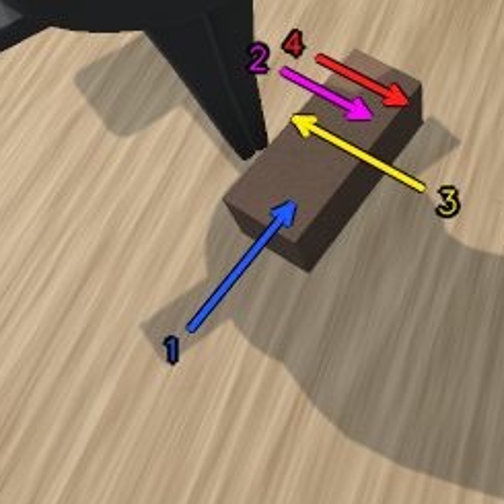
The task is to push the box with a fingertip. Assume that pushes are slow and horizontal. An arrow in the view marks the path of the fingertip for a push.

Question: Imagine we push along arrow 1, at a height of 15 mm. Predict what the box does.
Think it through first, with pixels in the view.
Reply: The push goes from (190, 328) to (291, 205).
In the view, it goes mostly up.
The center of mass is at (332, 157).
The push's line passes through the center of mass.
Pushing up, through the center of mass, slides it with almost no turn.
Answer: It slides along with almost no turn.
